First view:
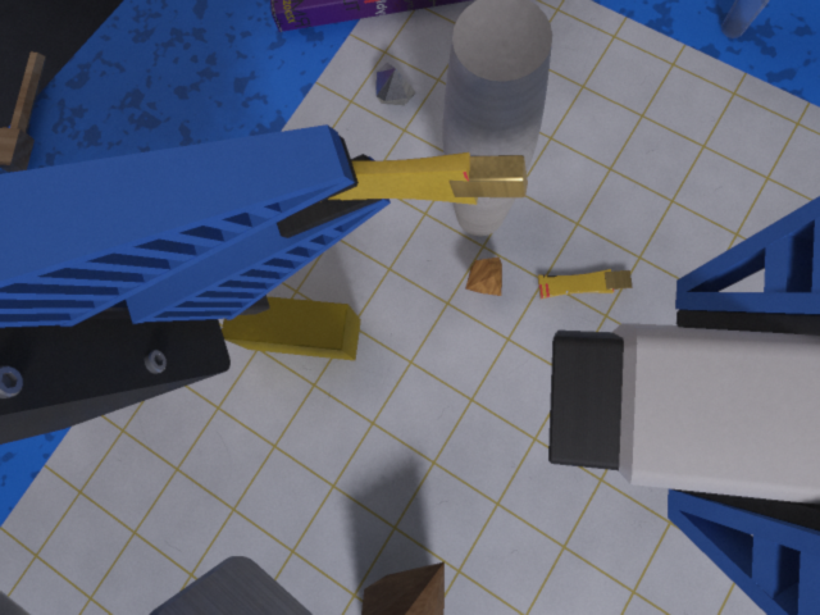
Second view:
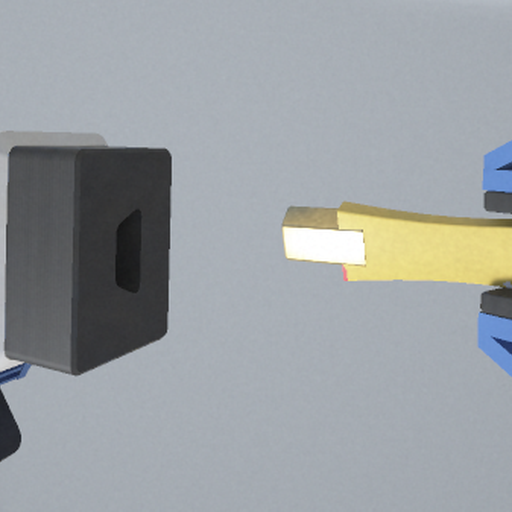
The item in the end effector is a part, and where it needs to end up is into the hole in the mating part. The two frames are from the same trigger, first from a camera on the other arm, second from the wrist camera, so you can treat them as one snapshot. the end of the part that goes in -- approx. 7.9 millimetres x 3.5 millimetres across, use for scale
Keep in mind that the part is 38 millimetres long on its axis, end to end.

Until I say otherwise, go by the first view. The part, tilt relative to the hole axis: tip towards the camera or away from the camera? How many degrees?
1° towards
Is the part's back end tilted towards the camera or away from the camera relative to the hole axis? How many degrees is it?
1° away
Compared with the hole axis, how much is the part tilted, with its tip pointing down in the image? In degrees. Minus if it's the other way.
+1
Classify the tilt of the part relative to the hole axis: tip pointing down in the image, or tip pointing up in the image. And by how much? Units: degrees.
1° down
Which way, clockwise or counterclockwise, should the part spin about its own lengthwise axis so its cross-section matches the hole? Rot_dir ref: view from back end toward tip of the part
clockwise
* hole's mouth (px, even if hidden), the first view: [552, 389]
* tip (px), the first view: [525, 179]
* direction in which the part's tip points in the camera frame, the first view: [0.96, 0.06, -0.28]
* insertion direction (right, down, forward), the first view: [0.97, 0.04, -0.26]
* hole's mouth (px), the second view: [128, 252]
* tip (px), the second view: [287, 236]
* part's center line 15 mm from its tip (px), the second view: [402, 245]
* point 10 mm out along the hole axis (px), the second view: [215, 264]
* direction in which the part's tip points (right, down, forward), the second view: [-0.86, -0.01, 0.51]
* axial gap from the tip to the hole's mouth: 0.0049 m
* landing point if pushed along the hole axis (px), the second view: [254, 233]
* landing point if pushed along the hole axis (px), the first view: [559, 178]
